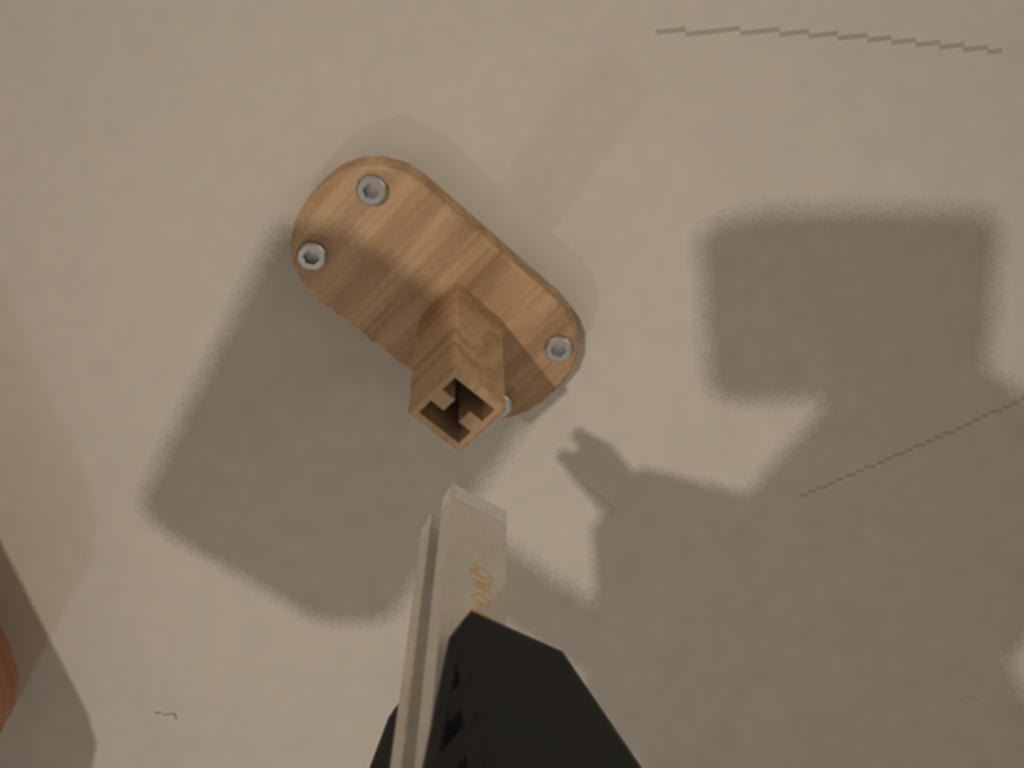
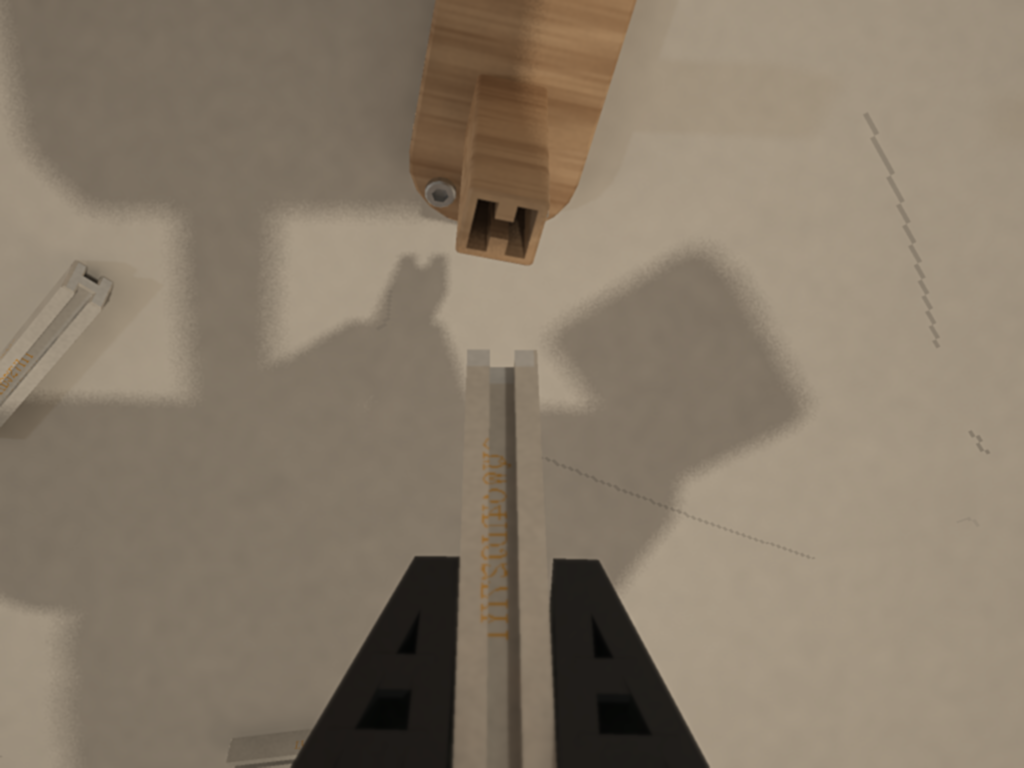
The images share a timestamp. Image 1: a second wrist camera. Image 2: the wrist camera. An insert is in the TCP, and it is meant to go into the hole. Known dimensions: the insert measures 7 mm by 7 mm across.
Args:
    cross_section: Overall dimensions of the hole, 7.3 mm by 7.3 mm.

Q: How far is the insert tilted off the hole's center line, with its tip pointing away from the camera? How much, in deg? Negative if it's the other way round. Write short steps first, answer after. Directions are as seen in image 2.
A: If it were straight, the insert would be seen about 44° from end-on
It's seen about 41° from end-on
Its tail end leans 44 - 41 = 3° toward the camera, so its tip points away from the camera
Answer: +3
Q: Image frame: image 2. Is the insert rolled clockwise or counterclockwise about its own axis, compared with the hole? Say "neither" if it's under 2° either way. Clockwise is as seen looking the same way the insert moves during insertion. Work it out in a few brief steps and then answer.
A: Across its tip, its midline runs from [467, 373] to [535, 374]
Matched to the hole, that would run from [468, 368] to [534, 379]
So it's rolled about 12° counterclockwise
Answer: Counterclockwise
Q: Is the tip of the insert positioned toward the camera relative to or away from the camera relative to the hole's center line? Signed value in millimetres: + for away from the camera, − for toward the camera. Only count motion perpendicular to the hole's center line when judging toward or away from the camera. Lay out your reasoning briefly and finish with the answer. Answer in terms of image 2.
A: Image 2: tip at [501, 374], hole at [501, 229]
Image 1: tip at [464, 517], hole at [456, 410]
Let g be the gap along the axis, d the offset away from image 2's camera, and s the offset to the right in image 2
s ≈ 0.5 mm
In image 2 it looks 14.7 mm out along the axis: 0.58 g + 0.81 d = 14.7
In image 1 it looks 1.2 mm across the axis (right is positive): 0.87 d + 0.49 s = 1.2
Solving: g = 23.8 mm, d = 1.1 mm
Answer: +1.1
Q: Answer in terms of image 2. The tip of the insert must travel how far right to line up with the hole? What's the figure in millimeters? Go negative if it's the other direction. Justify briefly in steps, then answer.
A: Tip at [501, 374], hole at [501, 229]
Gap along the axis ≈ 23.7 mm
Pushed straight in, it lands at [506, 237]
Its miss has a component of 4.6 px right
Scale that way ≈ 8.38 px/mm
Offset = 4.6 / 8.38 = 0.5 mm
Answer: -0.5
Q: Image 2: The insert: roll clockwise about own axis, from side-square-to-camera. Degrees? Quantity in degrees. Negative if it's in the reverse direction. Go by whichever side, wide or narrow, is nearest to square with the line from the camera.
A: +1
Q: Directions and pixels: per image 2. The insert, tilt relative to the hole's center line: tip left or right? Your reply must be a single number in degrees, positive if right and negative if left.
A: -1
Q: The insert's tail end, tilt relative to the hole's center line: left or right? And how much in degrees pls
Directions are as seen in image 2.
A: Right, 1°
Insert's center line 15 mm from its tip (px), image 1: [458, 601]
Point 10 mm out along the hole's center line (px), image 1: [455, 451]
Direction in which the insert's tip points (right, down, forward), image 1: [0.00, -0.45, 0.89]
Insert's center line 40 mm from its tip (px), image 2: [503, 730]
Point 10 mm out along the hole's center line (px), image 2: [499, 282]
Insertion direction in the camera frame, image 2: [0.01, -0.70, 0.72]
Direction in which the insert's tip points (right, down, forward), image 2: [-0.01, -0.66, 0.75]
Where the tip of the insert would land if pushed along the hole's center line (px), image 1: [465, 411]
